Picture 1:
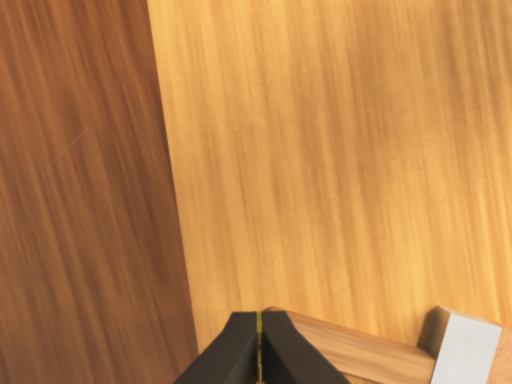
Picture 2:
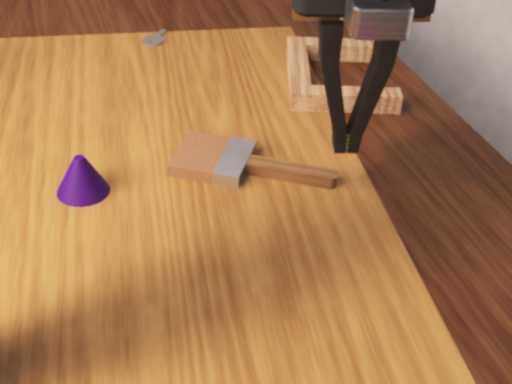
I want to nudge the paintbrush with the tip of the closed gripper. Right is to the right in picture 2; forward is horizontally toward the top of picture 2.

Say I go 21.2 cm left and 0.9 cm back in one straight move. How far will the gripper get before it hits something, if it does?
All the way
